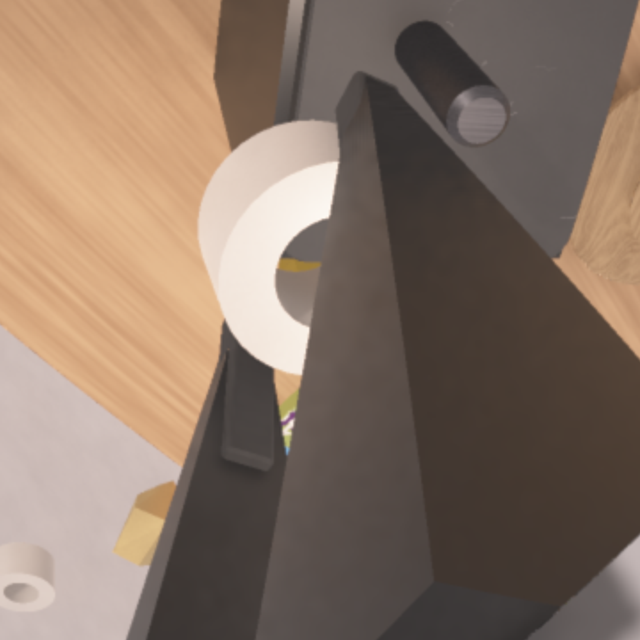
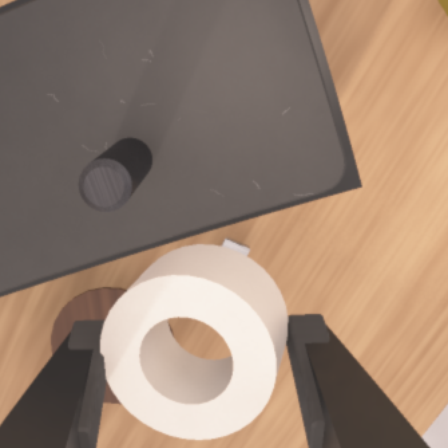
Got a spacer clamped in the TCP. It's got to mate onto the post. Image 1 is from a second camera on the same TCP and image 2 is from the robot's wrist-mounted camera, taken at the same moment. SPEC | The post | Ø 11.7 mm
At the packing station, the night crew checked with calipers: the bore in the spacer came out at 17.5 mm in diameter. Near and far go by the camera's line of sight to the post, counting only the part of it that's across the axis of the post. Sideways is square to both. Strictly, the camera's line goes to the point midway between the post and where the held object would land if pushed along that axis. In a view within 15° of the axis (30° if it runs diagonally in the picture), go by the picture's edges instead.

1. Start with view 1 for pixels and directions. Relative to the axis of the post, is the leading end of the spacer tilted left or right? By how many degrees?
8° left
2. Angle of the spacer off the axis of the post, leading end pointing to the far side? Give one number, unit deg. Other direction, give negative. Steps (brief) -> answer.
If it were straight, the spacer would be seen about 33° from end-on
It's seen about 27° from end-on
Its rear end leans 33 - 27 = 6° to the near side, so its leading end points to the far side
So: 6
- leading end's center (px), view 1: [302, 221]
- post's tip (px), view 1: [481, 120]
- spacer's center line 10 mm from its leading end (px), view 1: [319, 247]
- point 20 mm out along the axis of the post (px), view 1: [527, 177]
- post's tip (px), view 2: [103, 187]
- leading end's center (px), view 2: [208, 321]
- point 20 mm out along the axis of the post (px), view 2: [81, 209]
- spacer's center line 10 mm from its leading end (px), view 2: [197, 341]
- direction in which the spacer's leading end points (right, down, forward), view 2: [0.21, -0.39, 0.90]
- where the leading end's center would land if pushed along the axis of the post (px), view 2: [211, 301]
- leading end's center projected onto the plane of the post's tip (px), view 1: [290, 187]
